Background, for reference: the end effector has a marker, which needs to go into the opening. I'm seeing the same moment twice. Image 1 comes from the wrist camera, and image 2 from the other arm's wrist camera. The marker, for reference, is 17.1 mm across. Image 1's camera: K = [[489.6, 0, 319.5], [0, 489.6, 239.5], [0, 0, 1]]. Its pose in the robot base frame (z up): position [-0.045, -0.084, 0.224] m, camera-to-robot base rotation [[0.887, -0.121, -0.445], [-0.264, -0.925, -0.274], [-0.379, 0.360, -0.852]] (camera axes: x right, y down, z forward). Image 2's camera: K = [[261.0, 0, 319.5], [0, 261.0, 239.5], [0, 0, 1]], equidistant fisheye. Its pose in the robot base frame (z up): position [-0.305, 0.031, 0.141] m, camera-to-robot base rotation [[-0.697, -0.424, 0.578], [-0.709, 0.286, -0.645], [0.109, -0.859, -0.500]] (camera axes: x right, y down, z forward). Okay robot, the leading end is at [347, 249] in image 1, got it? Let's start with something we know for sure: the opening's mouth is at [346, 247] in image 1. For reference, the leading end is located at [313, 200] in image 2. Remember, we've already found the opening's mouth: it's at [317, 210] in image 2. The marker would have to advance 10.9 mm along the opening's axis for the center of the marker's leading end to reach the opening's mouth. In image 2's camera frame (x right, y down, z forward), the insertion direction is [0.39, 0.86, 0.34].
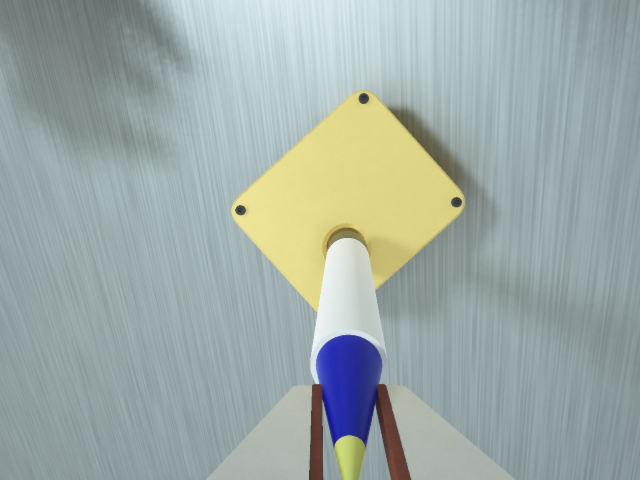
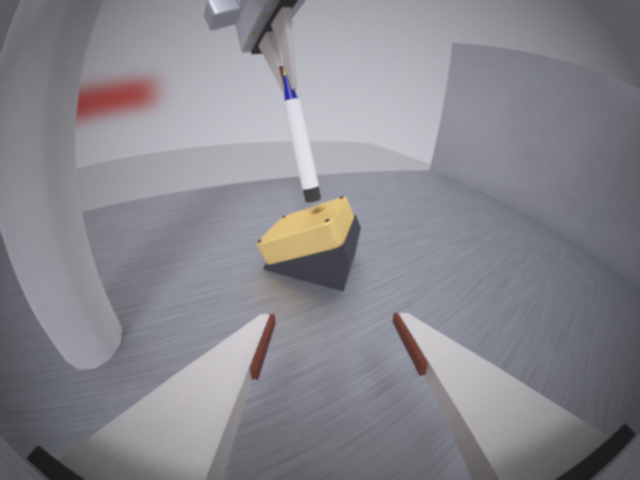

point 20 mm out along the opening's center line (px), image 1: [349, 249]
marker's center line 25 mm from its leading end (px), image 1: [347, 265]
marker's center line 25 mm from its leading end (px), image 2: [308, 177]
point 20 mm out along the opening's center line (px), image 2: [309, 193]
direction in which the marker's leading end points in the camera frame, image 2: [0.20, 0.93, 0.31]
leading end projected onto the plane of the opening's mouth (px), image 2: [317, 210]
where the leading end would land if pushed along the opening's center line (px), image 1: [346, 248]

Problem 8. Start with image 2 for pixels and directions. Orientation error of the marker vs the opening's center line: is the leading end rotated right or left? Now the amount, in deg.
11.5° left

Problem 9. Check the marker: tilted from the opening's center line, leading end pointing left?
yes

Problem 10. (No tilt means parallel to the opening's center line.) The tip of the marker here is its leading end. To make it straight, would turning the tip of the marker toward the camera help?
No

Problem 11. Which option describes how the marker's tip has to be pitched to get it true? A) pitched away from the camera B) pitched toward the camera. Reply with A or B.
A
